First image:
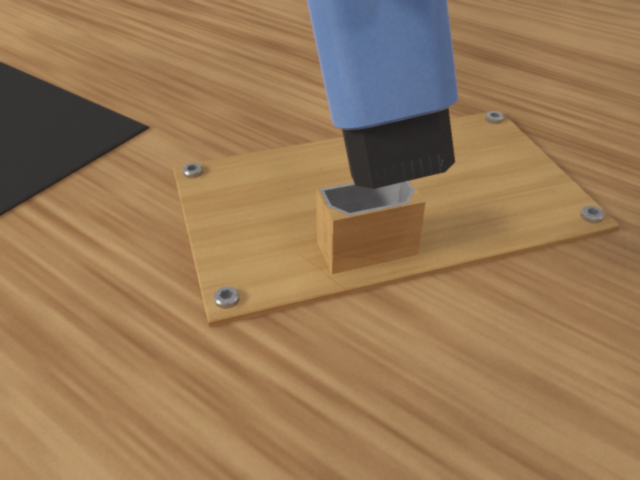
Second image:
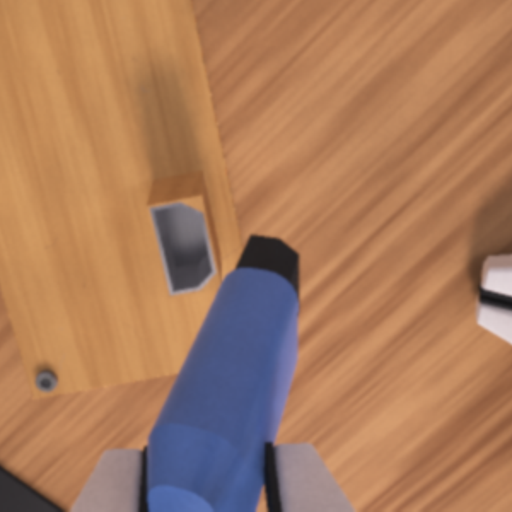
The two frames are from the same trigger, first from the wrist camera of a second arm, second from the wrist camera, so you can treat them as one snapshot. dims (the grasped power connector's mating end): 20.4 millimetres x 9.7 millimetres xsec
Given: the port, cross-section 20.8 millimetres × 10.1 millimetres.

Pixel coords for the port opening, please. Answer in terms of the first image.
(370, 194)
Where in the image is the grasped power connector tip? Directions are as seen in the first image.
(404, 173)
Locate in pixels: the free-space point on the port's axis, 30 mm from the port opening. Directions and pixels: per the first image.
(378, 83)
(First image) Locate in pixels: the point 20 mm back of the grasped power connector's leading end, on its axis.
(388, 73)
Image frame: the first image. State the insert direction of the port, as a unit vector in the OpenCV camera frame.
[0.00, 0.75, 0.66]
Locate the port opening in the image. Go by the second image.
(184, 247)
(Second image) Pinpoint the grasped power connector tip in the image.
(275, 279)
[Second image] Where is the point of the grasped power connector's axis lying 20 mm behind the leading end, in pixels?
(250, 348)
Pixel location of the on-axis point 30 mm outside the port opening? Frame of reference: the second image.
(178, 316)
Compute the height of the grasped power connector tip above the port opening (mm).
20.2
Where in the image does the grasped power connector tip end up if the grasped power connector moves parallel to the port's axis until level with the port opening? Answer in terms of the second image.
(267, 237)
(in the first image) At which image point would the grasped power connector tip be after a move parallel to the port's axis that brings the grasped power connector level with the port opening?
(396, 247)
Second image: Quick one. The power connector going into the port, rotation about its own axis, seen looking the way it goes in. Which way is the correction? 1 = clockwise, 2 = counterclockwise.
2
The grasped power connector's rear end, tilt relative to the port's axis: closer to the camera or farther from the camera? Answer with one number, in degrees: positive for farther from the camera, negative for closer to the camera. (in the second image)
10
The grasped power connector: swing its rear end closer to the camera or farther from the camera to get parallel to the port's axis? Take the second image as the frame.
closer
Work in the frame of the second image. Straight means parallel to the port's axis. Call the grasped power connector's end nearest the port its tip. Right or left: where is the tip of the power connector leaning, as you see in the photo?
right
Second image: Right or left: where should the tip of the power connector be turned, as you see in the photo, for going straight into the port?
left
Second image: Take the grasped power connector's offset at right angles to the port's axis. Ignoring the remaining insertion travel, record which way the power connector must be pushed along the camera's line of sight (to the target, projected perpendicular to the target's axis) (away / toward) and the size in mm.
Away, 1.6 mm
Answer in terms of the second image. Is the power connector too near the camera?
Yes
